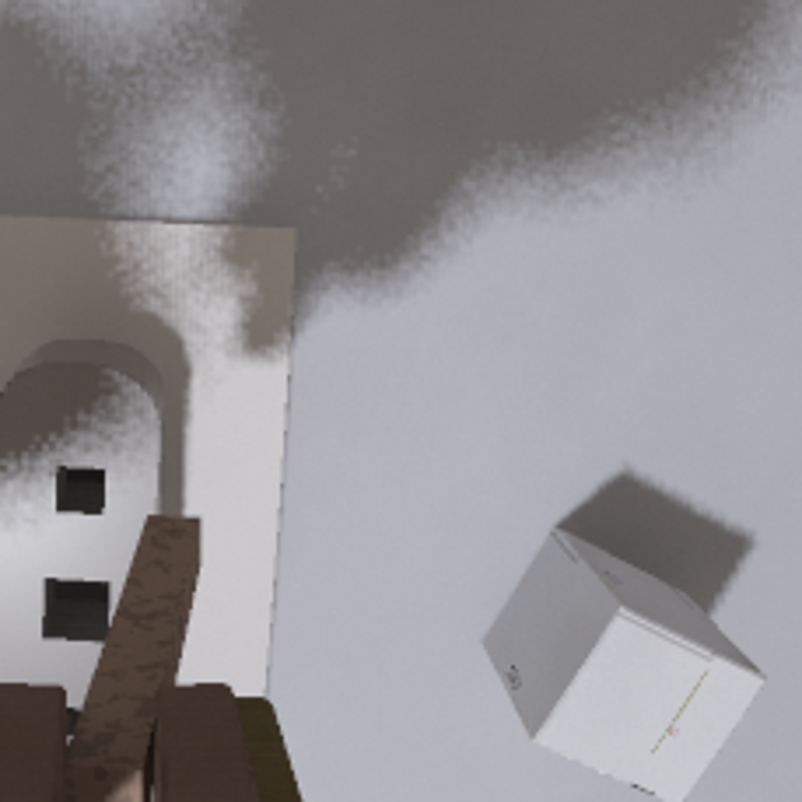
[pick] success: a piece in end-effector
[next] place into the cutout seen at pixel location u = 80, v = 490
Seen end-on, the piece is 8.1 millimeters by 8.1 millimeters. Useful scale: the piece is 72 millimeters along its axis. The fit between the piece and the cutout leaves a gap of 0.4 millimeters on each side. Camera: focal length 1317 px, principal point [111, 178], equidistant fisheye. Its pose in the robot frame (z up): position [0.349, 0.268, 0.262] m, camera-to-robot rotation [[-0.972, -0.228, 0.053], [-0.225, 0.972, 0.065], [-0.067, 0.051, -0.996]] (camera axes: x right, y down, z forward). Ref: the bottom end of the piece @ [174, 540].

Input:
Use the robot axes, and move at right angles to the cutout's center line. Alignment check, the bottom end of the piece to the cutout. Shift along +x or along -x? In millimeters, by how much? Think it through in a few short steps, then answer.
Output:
Move right ≈ -16.9 mm, along [-1.00, -0.05, 0.00]
Move to the far side ≈ 8.6 mm, along [-0.05, 1.00, 0.00]
x: -16.9 × -1.0 + 8.6 × -0.05 = 16.5 mm
Final answer: +x, 16.5 mm

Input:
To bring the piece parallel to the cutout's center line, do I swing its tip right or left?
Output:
left

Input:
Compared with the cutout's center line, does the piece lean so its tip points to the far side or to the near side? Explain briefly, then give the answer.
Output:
If it were straight, the piece would be seen about 19° from end-on
It's seen about 23° from end-on
Its rear end leans 23 - 19 = 4° to the far side, so its tip points to the near side
Final answer: near side

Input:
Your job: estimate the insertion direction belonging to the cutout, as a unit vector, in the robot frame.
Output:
[0.00, 0.00, -1.00]

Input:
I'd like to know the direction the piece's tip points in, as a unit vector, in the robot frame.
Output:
[-0.06, -0.08, -1.00]

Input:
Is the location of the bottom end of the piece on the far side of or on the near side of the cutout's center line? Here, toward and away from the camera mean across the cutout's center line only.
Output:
near side

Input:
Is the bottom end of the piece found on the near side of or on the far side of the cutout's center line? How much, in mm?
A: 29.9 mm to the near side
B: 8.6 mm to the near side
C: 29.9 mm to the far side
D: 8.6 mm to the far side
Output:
B

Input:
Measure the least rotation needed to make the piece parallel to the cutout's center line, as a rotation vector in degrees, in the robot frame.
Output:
[4, -4, 0]

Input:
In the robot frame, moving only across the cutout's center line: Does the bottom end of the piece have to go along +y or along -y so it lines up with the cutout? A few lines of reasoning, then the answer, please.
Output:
Move right ≈ -16.9 mm, along [-1.00, -0.05, 0.00]
Move to the far side ≈ 8.6 mm, along [-0.05, 1.00, 0.00]
y: -16.9 × -0.05 + 8.6 × 1.0 = 9.4 mm
Final answer: +y

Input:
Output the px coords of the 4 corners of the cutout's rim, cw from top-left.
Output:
[57, 466], [105, 469], [103, 515], [55, 512]

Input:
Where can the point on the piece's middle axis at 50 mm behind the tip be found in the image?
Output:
[130, 699]

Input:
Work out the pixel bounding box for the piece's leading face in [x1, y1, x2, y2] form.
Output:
[147, 514, 201, 566]

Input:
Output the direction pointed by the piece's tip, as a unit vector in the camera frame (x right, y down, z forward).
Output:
[0.14, -0.11, 0.98]

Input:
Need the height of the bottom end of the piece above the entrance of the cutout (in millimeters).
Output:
44.1 mm

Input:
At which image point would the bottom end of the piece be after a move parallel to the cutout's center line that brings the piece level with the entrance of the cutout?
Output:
[179, 464]

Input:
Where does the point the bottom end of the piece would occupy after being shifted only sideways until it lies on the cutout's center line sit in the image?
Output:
[54, 571]
